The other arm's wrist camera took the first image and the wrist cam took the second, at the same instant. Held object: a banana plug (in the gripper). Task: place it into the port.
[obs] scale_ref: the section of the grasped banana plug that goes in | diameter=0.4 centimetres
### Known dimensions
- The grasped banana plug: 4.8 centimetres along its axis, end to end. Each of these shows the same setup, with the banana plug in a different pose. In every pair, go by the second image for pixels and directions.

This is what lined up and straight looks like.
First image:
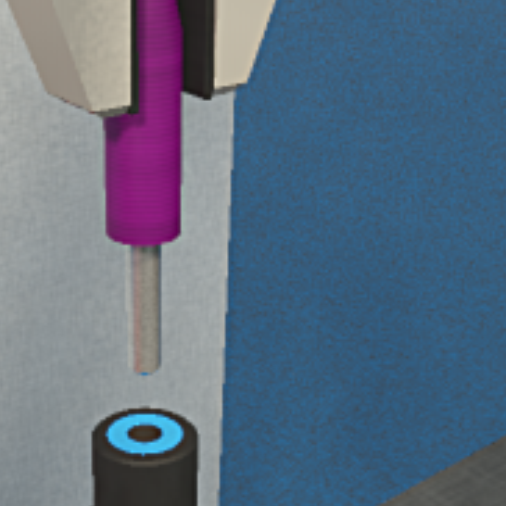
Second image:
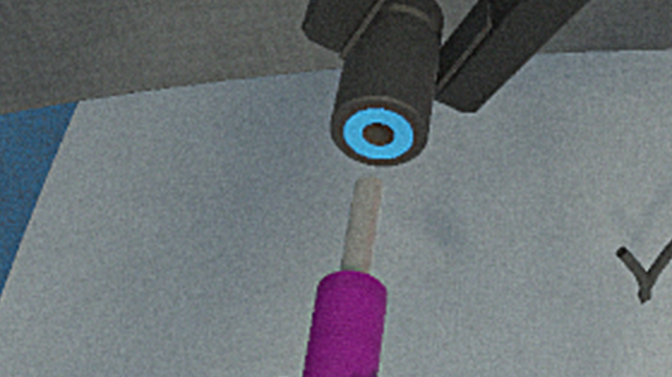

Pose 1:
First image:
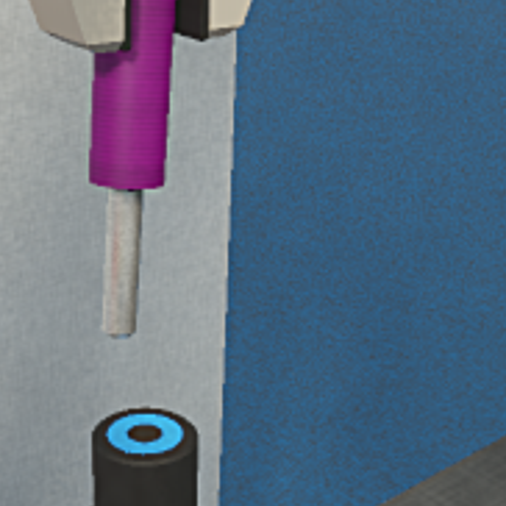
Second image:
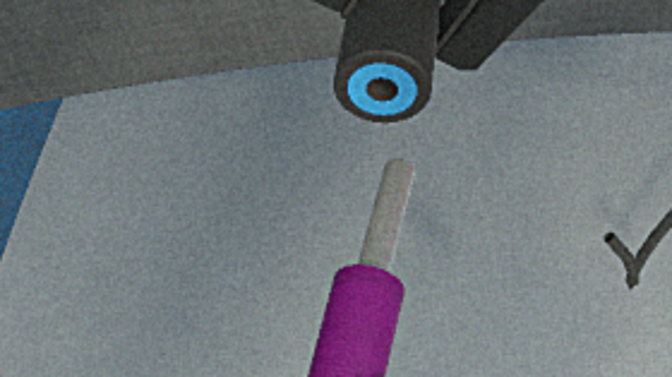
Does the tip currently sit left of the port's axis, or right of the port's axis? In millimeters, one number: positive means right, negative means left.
3.7

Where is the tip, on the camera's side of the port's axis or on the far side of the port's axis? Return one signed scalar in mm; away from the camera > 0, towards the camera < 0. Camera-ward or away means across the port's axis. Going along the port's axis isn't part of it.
-1.2

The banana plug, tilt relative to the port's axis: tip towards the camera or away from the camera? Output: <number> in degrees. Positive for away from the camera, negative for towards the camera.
-8

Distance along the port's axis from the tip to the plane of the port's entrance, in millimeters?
15.2 mm
